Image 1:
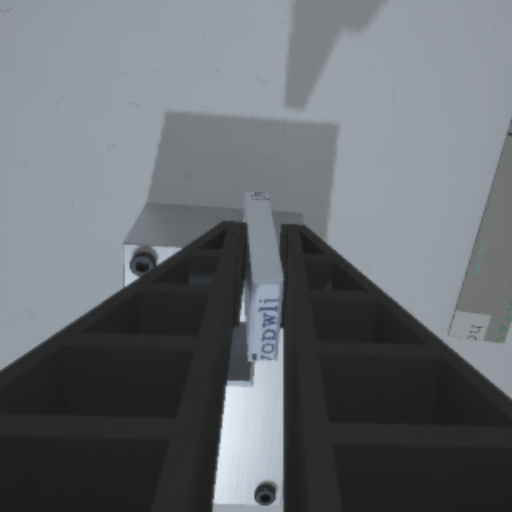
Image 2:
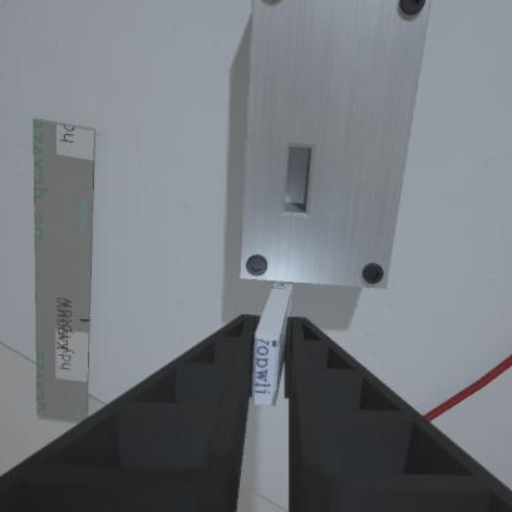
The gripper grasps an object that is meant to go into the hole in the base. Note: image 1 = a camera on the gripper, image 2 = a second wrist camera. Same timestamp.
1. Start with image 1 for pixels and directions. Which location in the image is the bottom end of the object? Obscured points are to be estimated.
(254, 224)
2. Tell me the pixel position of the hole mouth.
(239, 354)
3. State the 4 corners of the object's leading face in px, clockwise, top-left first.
(247, 193), (264, 194), (261, 253), (244, 253)
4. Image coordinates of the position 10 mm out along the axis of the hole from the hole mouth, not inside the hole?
(237, 378)
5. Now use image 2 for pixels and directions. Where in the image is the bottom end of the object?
(281, 310)
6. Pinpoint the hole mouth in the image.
(297, 180)
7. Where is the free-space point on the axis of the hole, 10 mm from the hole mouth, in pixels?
(298, 185)
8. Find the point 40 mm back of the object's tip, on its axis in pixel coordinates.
(265, 371)
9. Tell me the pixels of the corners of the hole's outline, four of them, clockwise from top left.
(288, 146), (311, 148), (306, 213), (283, 212)
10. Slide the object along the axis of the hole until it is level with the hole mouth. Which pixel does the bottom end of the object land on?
(281, 307)
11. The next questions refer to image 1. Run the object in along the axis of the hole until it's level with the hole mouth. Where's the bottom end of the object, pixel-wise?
(254, 220)
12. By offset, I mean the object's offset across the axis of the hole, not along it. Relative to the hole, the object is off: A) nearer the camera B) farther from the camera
A
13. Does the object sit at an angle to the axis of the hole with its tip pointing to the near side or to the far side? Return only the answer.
Near side
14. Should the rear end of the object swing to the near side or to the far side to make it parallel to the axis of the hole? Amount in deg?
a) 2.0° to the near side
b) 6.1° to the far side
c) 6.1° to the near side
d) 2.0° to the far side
a
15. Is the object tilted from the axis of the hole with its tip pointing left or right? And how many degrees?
Left, 5.4°
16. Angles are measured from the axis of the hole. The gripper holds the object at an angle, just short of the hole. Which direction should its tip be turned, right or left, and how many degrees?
Right, 5.4 degrees
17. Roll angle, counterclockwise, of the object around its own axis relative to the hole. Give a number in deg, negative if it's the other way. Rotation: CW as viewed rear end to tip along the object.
0.9
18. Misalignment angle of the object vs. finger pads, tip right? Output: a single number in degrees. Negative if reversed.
-5.3
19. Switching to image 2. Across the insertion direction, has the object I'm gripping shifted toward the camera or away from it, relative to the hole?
It has shifted away from the camera.
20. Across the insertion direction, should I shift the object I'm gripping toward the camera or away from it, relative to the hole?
I should shift it toward the camera.
